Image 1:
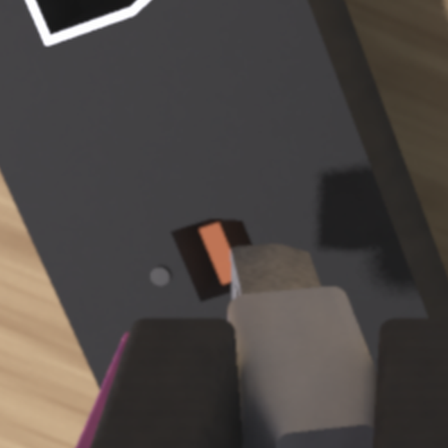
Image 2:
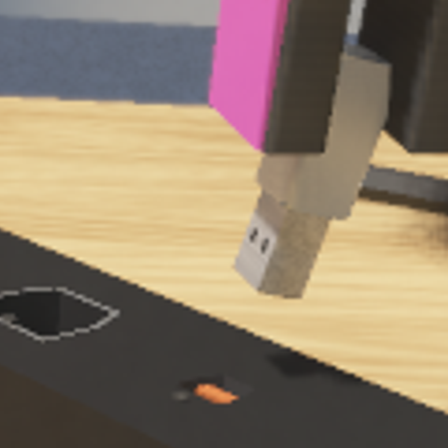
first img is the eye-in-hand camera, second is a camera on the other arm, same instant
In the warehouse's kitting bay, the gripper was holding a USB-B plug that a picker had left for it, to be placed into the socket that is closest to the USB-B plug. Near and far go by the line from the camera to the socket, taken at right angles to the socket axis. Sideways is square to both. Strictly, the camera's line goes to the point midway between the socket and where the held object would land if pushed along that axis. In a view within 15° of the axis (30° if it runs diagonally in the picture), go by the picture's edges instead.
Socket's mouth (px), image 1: [219, 256]
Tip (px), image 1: [270, 281]
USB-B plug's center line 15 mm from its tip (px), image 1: [293, 358]
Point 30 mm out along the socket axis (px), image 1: [153, 381]
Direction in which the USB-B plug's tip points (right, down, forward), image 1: [-0.22, -0.39, 0.89]
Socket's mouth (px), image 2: [218, 387]
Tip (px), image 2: [268, 285]
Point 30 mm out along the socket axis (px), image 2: [231, 162]
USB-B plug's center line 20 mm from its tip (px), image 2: [321, 143]
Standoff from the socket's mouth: 12.4 mm
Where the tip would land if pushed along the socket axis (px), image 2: [263, 376]
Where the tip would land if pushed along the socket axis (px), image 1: [288, 237]

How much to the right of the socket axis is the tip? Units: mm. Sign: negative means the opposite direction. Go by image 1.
5.6

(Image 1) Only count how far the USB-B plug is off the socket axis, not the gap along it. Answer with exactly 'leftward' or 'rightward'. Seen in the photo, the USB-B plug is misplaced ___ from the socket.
rightward

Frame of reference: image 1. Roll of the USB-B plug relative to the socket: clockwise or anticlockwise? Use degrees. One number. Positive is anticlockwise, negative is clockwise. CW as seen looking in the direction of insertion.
-20

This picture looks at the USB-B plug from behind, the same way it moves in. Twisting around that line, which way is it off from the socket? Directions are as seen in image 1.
Clockwise.

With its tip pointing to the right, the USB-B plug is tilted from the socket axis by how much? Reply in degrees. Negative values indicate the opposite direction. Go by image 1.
-17

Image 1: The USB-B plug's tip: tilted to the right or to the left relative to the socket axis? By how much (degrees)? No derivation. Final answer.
17° left

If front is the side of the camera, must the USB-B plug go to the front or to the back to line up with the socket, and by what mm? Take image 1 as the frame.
To the back, 5.2 mm.

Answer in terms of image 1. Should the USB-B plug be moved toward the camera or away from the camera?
away from the camera
